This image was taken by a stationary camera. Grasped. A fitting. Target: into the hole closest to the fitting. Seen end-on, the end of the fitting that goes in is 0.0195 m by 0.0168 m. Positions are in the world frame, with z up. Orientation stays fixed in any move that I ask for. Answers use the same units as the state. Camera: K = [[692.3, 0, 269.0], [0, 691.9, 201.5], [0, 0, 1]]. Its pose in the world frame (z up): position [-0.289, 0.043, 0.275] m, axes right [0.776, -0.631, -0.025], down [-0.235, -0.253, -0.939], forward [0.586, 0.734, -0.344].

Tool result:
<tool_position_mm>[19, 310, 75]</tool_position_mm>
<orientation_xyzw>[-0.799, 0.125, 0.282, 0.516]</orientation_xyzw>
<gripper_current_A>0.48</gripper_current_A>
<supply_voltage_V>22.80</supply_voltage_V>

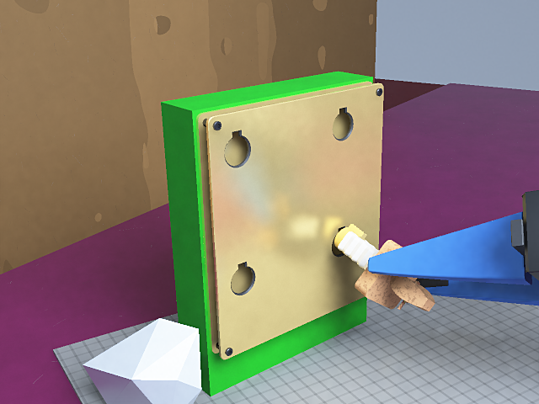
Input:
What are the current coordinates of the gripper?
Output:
[19, 310, 75]
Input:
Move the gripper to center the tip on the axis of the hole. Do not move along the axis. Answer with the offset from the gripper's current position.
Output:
[1, 0, -6]
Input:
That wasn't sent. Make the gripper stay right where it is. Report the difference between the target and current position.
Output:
[0, 0, 0]
